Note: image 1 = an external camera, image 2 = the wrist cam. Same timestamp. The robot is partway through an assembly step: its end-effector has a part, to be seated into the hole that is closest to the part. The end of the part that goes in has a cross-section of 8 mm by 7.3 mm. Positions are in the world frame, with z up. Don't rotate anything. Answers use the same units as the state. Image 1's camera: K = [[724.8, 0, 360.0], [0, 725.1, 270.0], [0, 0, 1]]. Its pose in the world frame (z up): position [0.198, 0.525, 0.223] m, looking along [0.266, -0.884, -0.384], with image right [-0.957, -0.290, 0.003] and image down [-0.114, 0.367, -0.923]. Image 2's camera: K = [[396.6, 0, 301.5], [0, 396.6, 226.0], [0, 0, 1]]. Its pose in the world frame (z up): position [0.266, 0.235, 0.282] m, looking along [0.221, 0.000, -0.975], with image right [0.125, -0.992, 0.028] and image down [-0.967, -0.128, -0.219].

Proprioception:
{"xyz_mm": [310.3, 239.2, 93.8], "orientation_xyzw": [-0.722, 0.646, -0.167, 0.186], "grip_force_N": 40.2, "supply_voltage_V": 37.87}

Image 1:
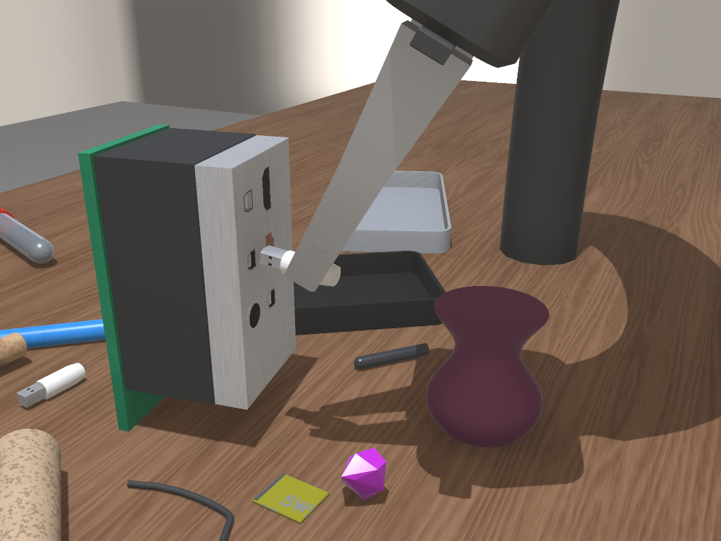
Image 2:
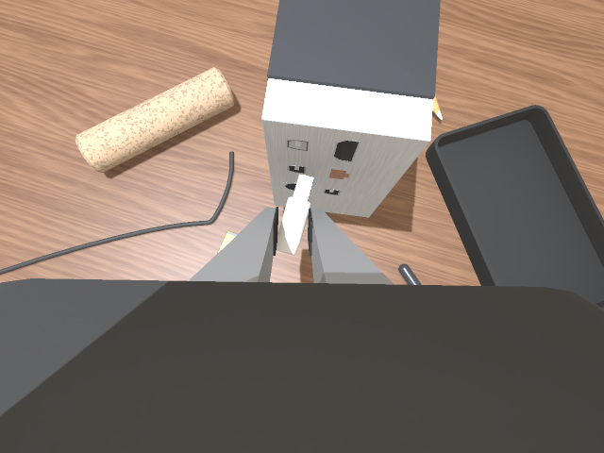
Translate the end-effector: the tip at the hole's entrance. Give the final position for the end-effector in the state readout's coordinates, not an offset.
[314.1, 244.5, 92.9]
